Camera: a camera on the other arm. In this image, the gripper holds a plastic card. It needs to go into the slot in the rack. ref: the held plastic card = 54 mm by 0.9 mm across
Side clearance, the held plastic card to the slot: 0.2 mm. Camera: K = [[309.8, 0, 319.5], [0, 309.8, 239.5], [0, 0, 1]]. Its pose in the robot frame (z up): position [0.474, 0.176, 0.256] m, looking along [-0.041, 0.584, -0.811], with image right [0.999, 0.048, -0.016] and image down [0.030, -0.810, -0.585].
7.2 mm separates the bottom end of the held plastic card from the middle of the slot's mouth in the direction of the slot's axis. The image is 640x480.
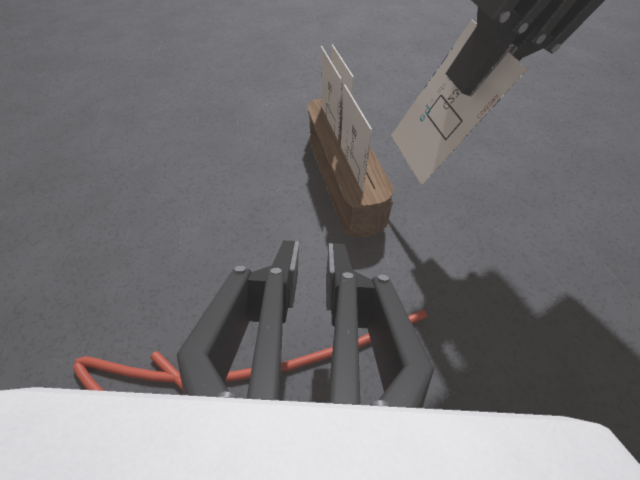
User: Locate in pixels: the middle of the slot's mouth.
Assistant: [362, 165]

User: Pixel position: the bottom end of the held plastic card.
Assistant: [405, 158]

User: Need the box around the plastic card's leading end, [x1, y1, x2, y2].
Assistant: [391, 136, 421, 183]

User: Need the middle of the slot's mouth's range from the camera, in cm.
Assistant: 25.1 cm

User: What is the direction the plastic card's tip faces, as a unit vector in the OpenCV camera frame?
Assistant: [-0.40, 0.57, 0.72]

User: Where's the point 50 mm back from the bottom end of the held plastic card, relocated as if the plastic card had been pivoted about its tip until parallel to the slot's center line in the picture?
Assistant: [422, 95]

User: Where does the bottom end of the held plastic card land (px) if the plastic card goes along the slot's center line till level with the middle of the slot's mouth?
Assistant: [403, 166]

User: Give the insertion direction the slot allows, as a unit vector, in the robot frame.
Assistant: [0.00, 0.00, -1.00]

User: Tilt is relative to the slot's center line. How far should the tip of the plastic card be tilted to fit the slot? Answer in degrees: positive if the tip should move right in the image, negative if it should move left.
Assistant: +23°

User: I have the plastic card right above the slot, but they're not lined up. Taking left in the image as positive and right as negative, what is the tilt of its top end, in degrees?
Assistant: -23°

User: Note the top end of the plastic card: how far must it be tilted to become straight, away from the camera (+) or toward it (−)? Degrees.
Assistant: -9°

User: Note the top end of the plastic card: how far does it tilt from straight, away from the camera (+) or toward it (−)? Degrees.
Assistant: 9°

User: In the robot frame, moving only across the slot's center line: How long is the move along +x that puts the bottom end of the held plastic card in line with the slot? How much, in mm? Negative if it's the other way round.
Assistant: -32

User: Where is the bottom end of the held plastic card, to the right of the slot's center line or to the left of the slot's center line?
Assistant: right

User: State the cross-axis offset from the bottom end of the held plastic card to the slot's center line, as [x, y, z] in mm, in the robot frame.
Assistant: [-31.9, 0.4, 0.0]

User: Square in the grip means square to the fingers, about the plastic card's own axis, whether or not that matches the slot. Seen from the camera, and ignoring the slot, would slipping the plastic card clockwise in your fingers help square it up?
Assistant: Yes

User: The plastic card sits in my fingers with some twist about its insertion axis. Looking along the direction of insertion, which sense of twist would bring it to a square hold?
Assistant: Clockwise
